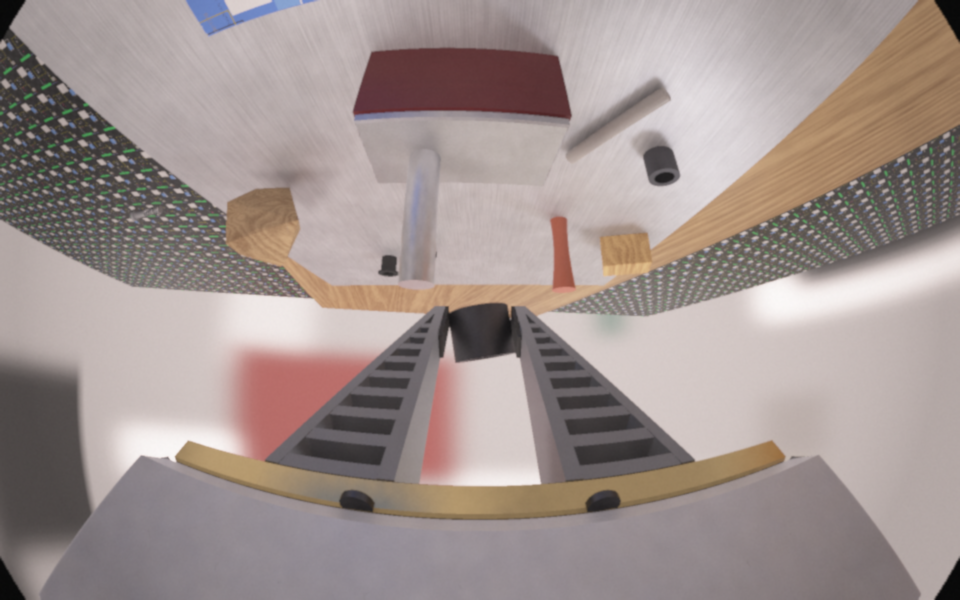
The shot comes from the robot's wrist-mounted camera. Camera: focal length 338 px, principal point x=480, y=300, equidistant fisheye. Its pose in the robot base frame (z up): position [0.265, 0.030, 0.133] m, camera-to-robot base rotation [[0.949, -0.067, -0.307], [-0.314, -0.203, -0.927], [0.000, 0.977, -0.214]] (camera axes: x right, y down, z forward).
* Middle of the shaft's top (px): x=416, y=285
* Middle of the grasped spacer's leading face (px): x=477, y=309
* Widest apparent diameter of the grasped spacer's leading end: 60 px
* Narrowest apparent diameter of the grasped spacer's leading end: 11 px
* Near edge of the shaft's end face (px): x=414, y=280
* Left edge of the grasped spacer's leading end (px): x=447, y=314
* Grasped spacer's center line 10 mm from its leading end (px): x=482, y=336
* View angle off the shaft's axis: 75°
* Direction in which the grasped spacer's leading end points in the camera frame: [-0.16, -0.97, 0.20]
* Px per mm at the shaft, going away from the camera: 0.7
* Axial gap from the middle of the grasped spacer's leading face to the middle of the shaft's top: 8.7 mm
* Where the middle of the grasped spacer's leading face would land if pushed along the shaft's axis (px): x=477, y=286

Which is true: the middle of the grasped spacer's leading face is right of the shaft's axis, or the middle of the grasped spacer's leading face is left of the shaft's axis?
Right

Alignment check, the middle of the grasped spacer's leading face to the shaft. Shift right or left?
Left

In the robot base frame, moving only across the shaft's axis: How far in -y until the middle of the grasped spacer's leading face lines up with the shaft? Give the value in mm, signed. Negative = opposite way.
-9.9

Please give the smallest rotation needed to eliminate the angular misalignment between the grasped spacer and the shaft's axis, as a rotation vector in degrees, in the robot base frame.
[-3, -9, 0]

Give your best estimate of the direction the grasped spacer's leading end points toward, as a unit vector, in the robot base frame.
[-0.15, 0.06, -0.99]

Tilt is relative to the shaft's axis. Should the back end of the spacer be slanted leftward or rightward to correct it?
It should be slanted leftward.
